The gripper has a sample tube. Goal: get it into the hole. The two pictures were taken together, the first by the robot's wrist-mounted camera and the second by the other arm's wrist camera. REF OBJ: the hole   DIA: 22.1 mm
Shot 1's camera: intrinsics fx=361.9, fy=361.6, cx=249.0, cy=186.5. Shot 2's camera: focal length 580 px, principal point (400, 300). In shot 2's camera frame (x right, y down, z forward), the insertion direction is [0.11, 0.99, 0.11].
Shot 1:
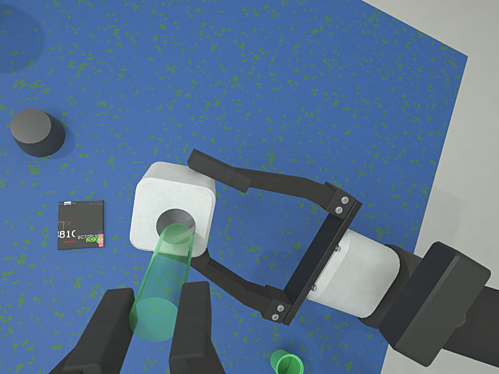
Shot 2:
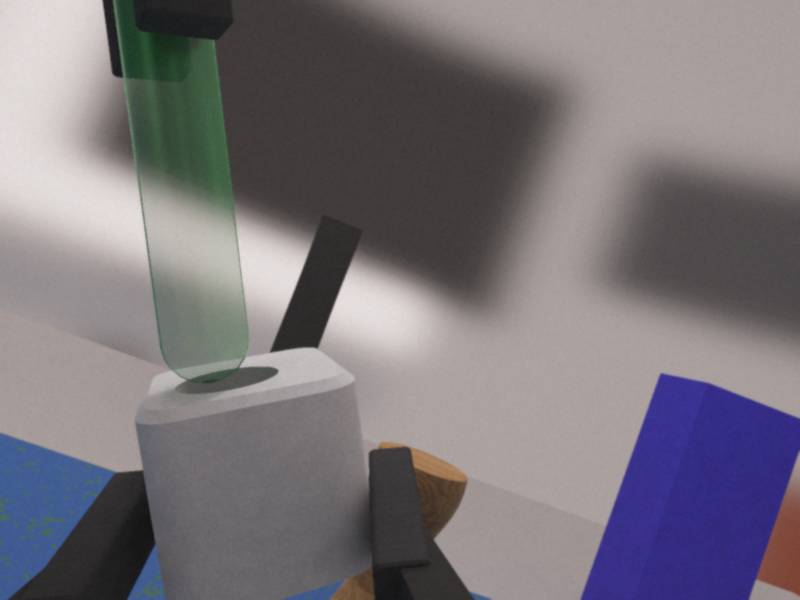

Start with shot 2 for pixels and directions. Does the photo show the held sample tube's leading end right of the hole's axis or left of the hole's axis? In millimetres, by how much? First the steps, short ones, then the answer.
Tip at (210, 381), hole at (228, 379)
Gap along the axis ≈ 0.6 mm
Pushed straight in, it lands at (211, 384)
Its miss has a component of 17.4 px left
Scale that way ≈ 4.87 px/mm
Offset = 17.4 / 4.87 = 3.6 mm
=> left, 3.6 mm
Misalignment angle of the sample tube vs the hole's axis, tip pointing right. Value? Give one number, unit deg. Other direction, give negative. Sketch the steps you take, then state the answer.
Tip at (210, 381)
50 mm back along its center line: (180, 143)
If it were straight, that would be at (173, 143)
The difference has a component of 6.7 px right
At about 5.18 px/mm, that's 6.7 / 5.18 = 1.3 mm
Its back end leans asin(1.3 / 50) = 1° that way, so its tip points left
=> -1
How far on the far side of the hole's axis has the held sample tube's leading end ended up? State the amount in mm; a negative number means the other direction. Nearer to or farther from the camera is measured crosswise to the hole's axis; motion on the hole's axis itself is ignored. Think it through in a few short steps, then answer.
Shot 2: tip at (210, 381), hole at (228, 379)
Shot 1: tip at (178, 233), hole at (176, 226)
Let g be the gap along the axis, d the offset away from shot 2's camera, and s the offset to the right in shot 2
s ≈ -3.6 mm
In shot 2 it looks 0.1 mm out along the axis: 0.98 g + 0.2 d = 0.1
In shot 1 it looks 2.3 mm across the axis (right is positive): -1.0 d - 0.06 s = 2.3
Solving: g = 0.5 mm, d = -2.1 mm
=> -2.1
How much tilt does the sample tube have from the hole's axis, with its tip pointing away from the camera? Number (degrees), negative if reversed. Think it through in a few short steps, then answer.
If it were straight, the sample tube would be seen about 78° from end-on
It's seen about 79° from end-on
Its back end leans 79 - 78 = 1° away from the camera, so its tip points toward the camera
=> -1
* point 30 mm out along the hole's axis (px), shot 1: (170, 251)
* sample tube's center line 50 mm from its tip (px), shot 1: (166, 278)
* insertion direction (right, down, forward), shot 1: [-0.10, -0.29, 0.95]
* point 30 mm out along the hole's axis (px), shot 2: (207, 242)
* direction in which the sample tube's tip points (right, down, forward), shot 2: [0.10, 0.99, 0.09]
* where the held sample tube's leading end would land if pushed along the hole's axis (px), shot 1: (178, 233)
